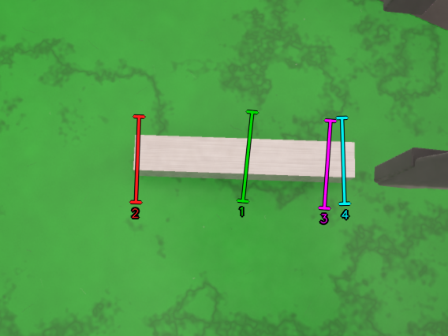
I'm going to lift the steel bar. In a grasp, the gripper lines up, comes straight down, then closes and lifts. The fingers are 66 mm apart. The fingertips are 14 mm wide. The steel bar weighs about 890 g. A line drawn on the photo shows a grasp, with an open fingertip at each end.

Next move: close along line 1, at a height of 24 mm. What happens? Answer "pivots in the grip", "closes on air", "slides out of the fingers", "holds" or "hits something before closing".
holds
